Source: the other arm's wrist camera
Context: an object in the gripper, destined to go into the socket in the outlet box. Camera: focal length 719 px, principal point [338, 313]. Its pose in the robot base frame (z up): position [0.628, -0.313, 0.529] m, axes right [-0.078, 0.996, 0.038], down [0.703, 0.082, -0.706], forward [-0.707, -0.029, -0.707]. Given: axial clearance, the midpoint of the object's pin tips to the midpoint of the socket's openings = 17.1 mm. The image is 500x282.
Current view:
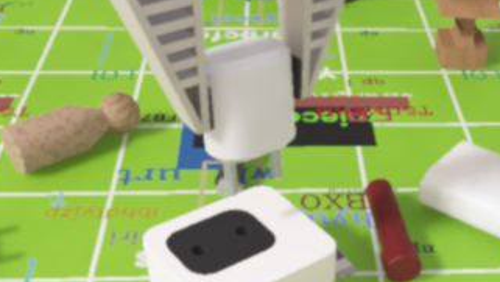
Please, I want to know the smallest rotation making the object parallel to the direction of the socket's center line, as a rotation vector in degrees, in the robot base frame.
[-3, 4, 0]
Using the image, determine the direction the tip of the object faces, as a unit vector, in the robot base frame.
[0.08, 0.06, -1.00]
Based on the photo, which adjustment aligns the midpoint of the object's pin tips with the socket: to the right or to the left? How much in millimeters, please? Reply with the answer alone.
left, 14.0 mm
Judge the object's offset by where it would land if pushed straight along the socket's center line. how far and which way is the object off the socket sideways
14.0 mm right
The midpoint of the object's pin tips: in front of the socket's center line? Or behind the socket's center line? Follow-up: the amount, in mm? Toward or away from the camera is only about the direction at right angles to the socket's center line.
behind, 9.1 mm
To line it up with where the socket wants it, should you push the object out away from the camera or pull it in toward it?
Pull in
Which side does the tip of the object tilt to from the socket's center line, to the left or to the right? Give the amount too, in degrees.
right, 2.3°
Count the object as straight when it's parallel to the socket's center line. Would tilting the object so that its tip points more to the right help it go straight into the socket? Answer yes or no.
no
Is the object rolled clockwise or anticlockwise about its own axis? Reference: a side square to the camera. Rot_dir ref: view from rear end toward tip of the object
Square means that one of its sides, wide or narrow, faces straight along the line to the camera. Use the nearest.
anticlockwise
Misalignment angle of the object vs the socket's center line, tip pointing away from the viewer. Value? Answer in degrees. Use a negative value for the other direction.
-5.0
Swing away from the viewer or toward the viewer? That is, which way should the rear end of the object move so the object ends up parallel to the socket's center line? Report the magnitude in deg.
toward, 5.0°
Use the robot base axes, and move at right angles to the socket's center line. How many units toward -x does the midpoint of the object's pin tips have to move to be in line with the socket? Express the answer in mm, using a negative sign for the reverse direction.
-11.9
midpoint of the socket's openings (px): [221, 240]
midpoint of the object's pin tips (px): [255, 185]
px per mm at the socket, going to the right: 2.7
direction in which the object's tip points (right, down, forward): [0.01, 0.76, 0.65]
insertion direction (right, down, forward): [-0.04, 0.71, 0.71]
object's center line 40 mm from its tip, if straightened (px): [250, 83]
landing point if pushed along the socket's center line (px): [257, 222]
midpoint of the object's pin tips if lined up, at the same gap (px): [217, 202]
